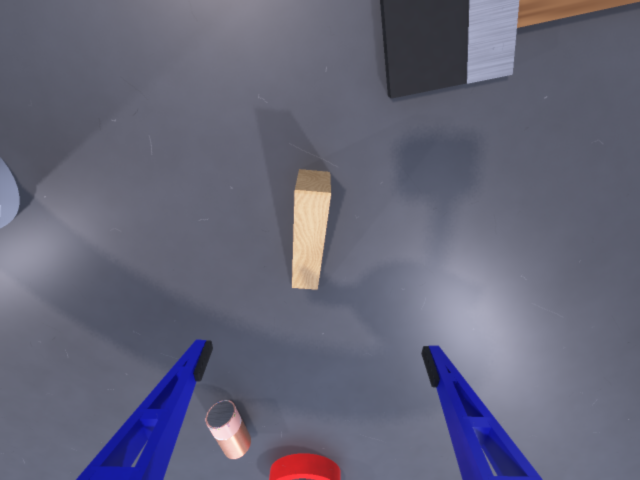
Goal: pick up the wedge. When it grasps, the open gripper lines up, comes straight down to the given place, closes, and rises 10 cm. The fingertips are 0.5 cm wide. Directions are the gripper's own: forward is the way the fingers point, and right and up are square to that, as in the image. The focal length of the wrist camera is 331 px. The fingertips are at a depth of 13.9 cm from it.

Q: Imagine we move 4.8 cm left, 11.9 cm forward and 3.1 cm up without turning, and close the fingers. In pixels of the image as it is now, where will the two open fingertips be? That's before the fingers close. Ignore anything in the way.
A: (186, 175) and (315, 178)

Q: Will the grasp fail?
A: Yes.

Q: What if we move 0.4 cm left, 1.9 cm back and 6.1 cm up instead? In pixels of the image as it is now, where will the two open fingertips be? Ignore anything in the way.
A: (146, 242) and (463, 249)

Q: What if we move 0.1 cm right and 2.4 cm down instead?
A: (223, 381) and (415, 386)
